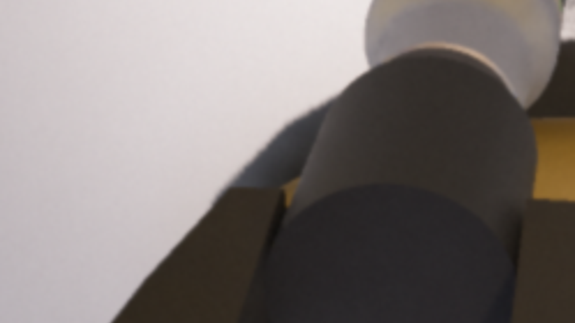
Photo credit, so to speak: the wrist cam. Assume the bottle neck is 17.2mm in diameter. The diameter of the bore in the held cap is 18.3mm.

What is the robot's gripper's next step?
It's lined up and straight, so push it straight on.
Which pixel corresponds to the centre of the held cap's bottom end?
(429, 152)
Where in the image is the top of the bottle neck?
(438, 118)
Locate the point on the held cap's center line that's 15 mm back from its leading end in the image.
(406, 238)
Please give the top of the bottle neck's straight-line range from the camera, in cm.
16.0 cm
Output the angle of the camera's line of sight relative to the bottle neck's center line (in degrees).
30
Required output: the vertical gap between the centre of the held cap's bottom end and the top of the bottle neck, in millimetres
6.4
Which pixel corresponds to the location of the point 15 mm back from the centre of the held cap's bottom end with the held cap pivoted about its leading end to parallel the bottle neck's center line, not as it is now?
(405, 237)
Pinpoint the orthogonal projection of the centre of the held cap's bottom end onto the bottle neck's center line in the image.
(429, 150)
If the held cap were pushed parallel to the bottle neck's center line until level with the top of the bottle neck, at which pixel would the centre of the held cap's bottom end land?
(438, 120)
